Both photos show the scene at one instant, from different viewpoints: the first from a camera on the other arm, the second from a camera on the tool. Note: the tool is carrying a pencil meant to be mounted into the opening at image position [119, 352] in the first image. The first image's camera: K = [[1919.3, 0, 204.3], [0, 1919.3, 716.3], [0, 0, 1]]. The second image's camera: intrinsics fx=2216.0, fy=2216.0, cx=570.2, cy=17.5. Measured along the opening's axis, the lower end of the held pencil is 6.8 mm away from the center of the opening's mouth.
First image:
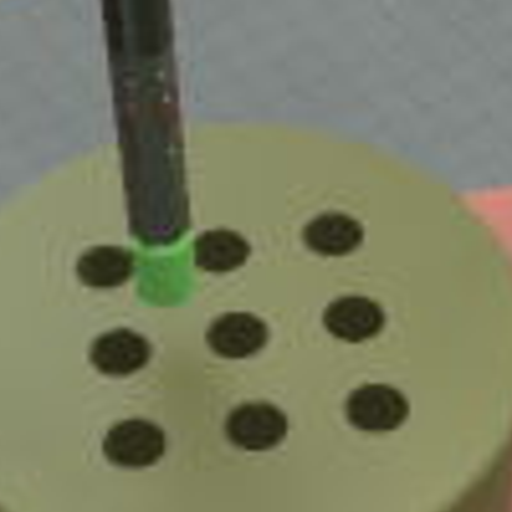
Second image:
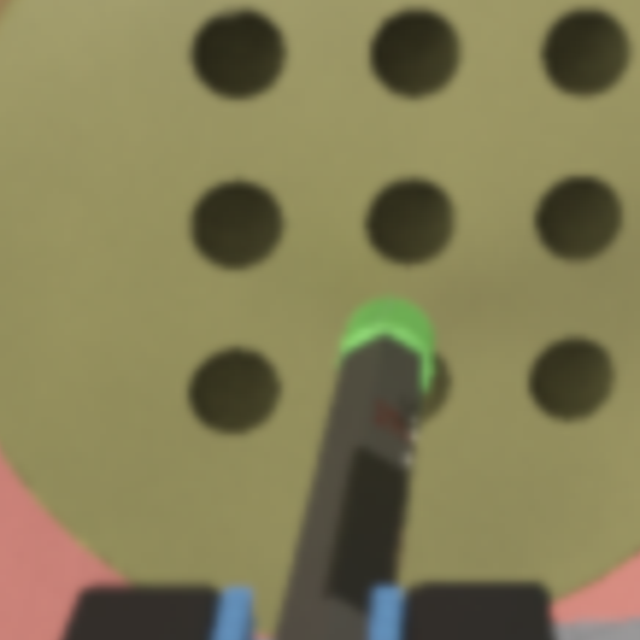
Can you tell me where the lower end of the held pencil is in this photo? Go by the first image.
[167, 294]
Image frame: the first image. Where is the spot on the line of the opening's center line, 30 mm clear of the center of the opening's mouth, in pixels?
[98, 184]
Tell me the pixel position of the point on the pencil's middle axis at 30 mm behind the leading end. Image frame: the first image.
[145, 89]
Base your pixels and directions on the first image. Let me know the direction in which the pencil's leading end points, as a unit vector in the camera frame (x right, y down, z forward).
[0.07, 0.67, 0.74]
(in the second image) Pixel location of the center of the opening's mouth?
[406, 385]
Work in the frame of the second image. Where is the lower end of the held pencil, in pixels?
[390, 336]
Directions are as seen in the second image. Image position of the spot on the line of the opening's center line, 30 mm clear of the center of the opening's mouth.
[455, 514]
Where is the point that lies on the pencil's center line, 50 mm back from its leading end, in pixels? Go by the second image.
[345, 577]
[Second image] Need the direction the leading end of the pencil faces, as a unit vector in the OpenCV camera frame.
[-0.02, -0.19, 0.98]
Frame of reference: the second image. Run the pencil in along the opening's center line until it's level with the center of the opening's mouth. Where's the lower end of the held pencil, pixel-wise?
[380, 312]
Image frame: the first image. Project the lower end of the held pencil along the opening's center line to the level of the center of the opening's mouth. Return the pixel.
[170, 330]
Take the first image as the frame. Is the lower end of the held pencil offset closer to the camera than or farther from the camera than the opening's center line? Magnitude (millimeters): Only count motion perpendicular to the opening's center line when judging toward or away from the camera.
Farther, 3.0 mm
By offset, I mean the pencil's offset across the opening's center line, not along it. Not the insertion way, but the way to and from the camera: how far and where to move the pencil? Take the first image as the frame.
3.0 mm closer to the camera
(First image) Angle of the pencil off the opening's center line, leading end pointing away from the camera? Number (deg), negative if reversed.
-11
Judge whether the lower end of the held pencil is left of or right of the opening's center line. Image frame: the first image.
Right
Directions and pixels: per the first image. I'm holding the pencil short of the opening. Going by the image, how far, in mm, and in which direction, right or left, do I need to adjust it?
7.1 mm, left
